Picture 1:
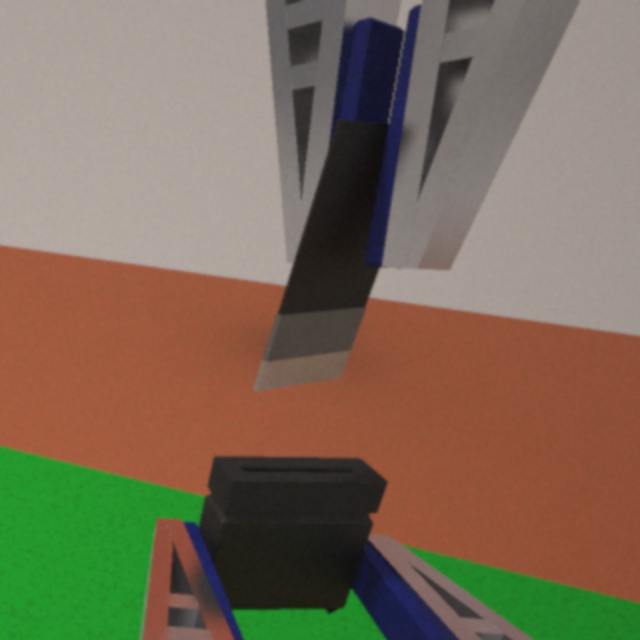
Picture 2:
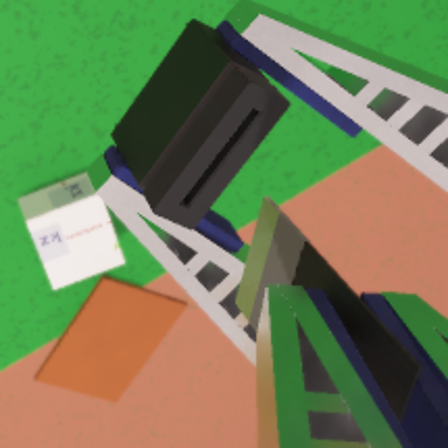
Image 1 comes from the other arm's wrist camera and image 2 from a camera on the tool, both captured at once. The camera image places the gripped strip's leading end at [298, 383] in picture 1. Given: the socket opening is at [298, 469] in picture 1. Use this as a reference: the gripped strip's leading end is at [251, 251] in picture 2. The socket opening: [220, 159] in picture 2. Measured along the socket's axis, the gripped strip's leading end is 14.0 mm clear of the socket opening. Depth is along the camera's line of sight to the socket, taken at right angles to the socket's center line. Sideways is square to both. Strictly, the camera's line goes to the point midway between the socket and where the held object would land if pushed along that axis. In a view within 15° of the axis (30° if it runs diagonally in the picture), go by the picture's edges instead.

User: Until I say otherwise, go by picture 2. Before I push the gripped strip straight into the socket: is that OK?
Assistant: No. Swing the gripped strip's back end 3° to the left, pivoting on its leading end. Roll it 24° clockwise, as seen from its back end. Shift the gripped strip 0.3 cm to the right and 0.4 cm toward the viewer. Then slide it straight in.

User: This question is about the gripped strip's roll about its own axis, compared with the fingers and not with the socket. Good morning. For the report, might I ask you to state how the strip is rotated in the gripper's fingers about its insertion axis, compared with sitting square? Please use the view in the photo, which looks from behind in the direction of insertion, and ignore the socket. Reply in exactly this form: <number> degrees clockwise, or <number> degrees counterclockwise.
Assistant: 2 degrees clockwise

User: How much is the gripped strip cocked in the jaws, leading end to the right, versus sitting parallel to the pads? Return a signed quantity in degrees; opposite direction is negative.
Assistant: -13
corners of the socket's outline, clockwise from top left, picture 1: [241, 466], [352, 467], [356, 471], [244, 470]
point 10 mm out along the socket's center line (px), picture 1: [316, 405]
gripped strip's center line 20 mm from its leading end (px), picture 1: [350, 229]
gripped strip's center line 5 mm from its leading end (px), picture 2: [270, 274]
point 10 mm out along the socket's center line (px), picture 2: [248, 199]
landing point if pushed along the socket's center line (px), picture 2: [211, 191]
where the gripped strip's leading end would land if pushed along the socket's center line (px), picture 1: [273, 476]

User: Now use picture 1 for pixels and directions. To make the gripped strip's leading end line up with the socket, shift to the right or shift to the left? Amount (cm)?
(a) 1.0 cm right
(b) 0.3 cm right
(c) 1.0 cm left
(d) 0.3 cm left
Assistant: b

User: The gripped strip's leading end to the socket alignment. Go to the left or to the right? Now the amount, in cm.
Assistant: right, 0.3 cm
